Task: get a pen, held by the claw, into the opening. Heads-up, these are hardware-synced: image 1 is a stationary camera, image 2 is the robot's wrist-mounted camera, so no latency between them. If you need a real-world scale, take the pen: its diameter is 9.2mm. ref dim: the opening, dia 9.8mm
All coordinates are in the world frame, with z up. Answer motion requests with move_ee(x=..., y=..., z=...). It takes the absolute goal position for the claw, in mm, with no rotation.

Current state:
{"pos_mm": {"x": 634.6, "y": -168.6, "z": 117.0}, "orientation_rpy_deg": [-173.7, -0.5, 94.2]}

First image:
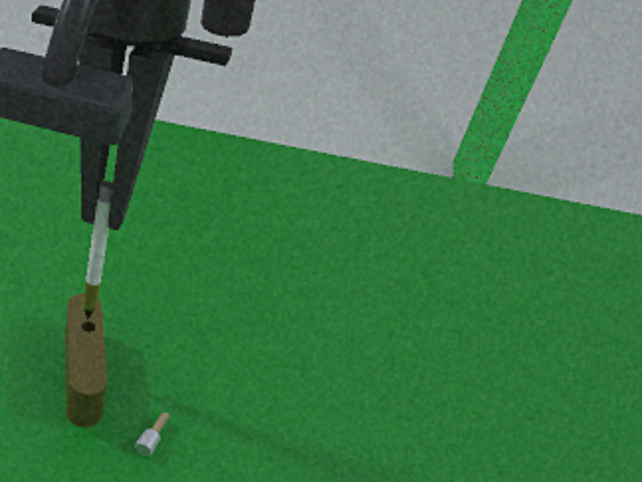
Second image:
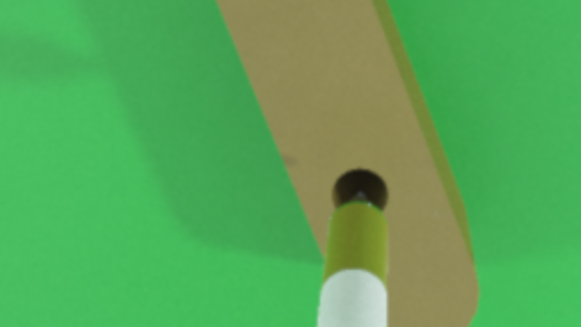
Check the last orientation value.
[-173.7, -0.5, 94.2]
